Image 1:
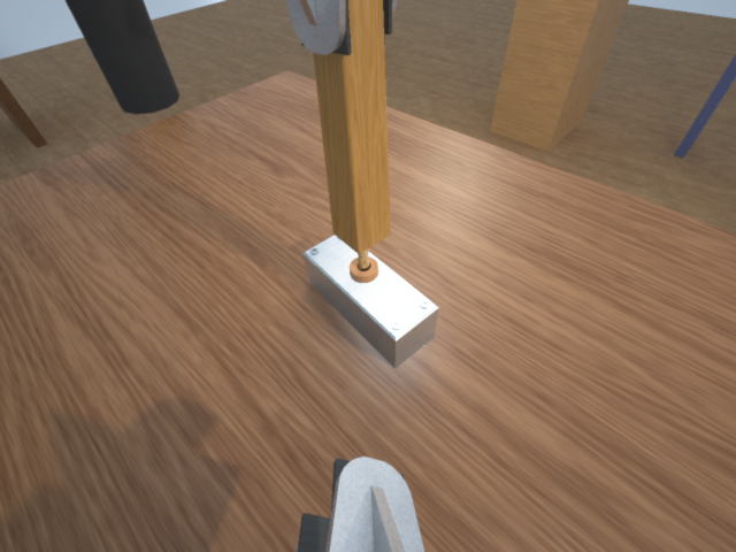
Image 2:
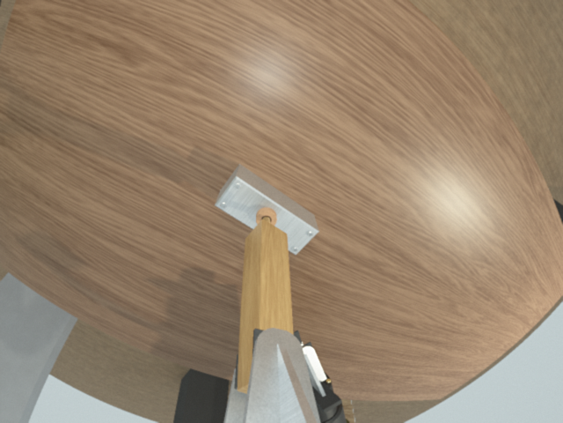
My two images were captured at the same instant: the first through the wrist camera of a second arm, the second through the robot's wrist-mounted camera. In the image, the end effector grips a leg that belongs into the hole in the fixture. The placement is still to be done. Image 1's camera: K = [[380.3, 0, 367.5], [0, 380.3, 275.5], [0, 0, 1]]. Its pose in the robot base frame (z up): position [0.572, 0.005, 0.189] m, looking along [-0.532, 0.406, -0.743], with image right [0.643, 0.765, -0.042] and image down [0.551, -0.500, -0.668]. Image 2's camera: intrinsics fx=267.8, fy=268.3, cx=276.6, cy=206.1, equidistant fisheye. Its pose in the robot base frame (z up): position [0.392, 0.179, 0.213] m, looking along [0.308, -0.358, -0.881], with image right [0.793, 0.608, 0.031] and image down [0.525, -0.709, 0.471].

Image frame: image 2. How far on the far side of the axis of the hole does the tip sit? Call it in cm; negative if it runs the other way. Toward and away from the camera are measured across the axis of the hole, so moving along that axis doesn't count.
-0.04
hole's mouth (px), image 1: [363, 265]
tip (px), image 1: [364, 265]
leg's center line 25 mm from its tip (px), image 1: [361, 231]
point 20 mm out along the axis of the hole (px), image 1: [361, 239]
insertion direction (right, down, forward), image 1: [0.04, 0.67, 0.74]
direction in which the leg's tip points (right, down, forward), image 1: [0.04, 0.67, 0.74]
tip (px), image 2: [266, 219]
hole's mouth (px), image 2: [266, 220]
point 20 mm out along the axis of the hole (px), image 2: [266, 234]
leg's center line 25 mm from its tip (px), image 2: [266, 238]
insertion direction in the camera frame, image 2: [-0.03, -0.47, 0.88]
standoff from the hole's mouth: 0.02 cm
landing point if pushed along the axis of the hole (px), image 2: [266, 219]
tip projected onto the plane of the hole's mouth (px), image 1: [364, 265]
